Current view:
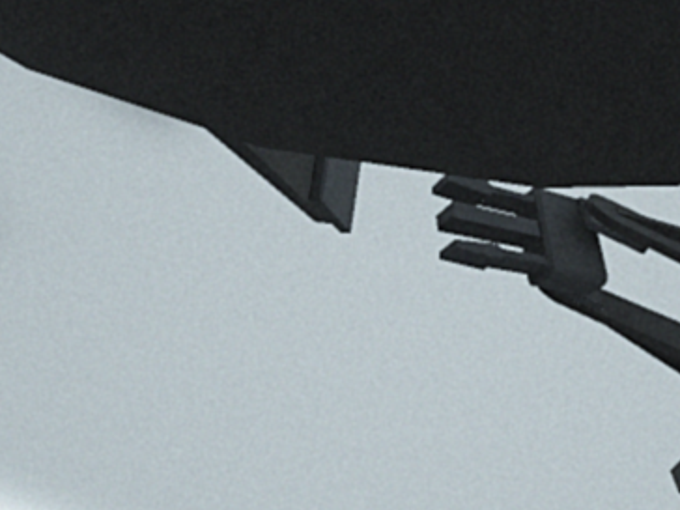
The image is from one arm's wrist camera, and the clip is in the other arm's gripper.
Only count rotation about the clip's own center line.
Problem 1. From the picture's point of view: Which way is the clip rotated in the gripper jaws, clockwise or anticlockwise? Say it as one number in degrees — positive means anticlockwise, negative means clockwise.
-27
